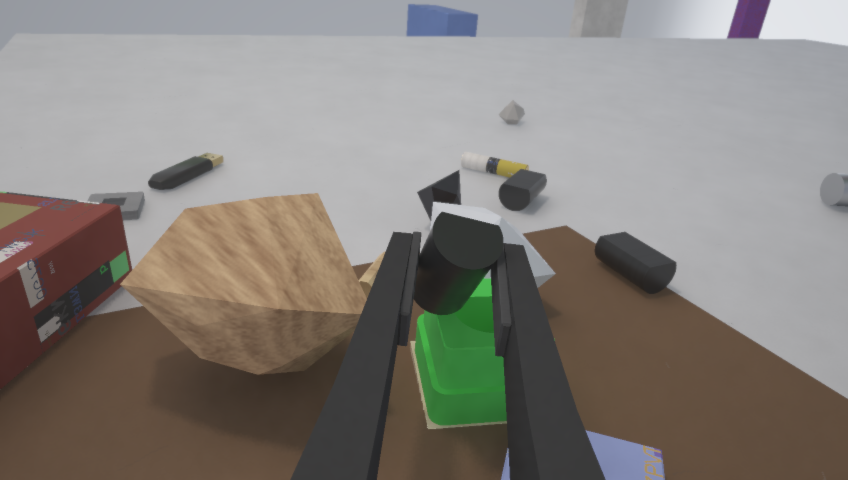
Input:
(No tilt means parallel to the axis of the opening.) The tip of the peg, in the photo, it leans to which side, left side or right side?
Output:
left
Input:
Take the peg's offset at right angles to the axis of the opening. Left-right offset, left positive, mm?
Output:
15.4 mm
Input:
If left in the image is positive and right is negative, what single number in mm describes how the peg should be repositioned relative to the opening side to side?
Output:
-15.4 mm
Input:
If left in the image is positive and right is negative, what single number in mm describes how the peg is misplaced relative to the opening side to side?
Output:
+15.4 mm
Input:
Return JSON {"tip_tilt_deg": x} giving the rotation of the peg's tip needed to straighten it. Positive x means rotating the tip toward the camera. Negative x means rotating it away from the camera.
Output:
{"tip_tilt_deg": 27}
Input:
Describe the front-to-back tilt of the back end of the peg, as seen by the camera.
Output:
Leaning toward the camera
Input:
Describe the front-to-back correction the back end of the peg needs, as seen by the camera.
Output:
Leaning away from the camera
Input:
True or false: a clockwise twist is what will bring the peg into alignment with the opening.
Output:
False
